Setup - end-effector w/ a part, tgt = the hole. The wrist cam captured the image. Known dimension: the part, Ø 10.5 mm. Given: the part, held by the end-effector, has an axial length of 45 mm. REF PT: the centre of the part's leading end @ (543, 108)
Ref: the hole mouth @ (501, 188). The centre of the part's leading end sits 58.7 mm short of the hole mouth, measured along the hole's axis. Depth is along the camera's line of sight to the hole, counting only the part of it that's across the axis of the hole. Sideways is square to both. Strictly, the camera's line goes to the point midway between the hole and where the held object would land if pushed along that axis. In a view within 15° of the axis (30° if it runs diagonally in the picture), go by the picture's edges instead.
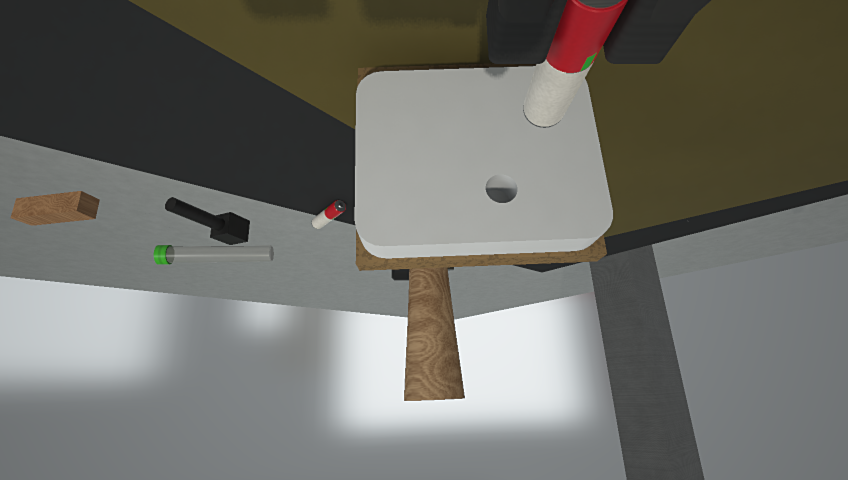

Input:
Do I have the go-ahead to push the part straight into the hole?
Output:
No. Swing the part's rear end 11 deg away from the camera, pivoting on its tip. Shift the part 3 mm left and 5 mm away from the camera. Then push it straight in.
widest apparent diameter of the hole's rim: 32 px
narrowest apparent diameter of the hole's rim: 28 px
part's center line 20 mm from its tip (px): (562, 65)
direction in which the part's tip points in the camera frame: [0.07, 0.16, 0.98]
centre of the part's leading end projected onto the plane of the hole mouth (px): (503, 203)
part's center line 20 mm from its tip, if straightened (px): (568, 50)
